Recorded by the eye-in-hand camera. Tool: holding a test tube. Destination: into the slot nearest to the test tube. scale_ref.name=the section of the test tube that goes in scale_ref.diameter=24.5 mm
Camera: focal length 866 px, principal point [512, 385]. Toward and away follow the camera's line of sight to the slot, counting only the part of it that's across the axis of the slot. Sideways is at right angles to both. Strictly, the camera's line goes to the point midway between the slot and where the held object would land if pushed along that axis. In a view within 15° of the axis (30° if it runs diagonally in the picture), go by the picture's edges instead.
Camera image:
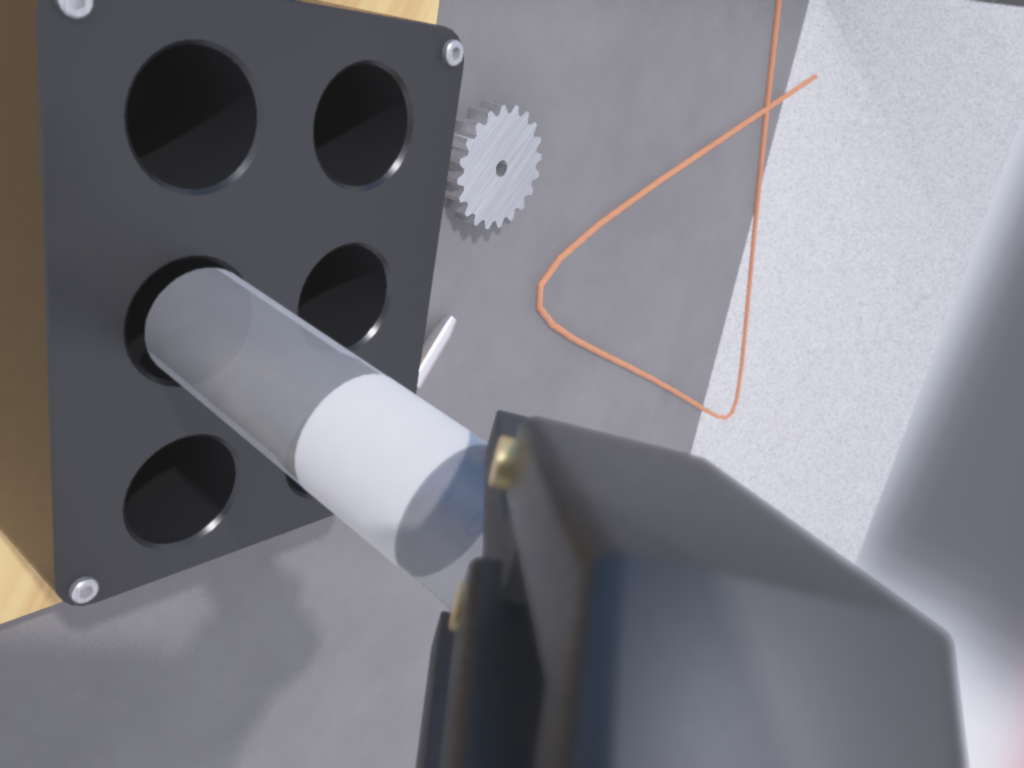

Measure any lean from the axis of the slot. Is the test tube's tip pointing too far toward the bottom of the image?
No
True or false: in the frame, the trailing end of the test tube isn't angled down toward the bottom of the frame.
False
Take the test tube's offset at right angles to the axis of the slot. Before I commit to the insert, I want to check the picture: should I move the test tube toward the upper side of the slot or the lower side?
Move it toward the lower side in the picture.
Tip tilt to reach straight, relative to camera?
2° away from the camera.
